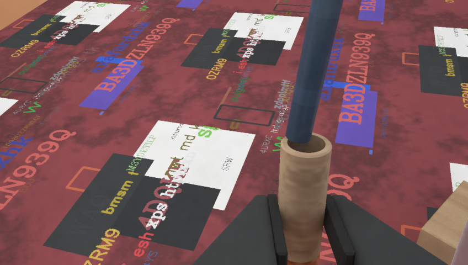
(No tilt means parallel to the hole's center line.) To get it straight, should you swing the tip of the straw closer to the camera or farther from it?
closer
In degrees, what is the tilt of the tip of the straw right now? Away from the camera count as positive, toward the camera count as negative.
+5°
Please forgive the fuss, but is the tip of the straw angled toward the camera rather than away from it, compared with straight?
No
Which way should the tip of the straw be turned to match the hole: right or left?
Right
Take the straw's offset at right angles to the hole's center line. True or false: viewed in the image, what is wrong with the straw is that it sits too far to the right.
False
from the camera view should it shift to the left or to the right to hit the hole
to the right
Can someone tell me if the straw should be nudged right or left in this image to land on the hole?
It should be nudged right.
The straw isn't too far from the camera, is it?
Yes, it is.
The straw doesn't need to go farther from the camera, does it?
No, it doesn't.
